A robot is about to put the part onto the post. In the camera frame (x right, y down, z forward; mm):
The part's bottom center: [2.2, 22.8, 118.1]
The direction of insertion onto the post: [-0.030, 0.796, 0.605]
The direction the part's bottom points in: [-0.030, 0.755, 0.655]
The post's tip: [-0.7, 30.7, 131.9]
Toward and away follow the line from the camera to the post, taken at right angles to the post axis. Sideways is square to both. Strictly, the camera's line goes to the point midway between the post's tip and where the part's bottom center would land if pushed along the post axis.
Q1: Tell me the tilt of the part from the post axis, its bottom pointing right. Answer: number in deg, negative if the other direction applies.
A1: 0
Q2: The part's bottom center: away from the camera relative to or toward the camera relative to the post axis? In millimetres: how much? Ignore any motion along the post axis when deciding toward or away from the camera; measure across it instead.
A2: toward, 6 mm
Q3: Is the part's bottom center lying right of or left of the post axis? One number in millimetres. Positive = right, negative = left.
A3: 3
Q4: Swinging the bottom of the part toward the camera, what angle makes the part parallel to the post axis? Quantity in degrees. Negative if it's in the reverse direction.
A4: 4
